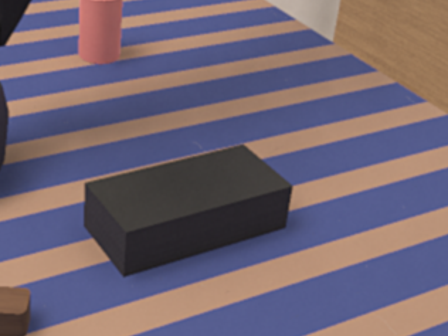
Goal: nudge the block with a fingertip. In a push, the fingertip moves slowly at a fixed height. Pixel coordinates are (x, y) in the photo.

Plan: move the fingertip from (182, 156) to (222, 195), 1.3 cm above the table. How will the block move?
It slides, and turns clockwise by about 20° (seen from above).
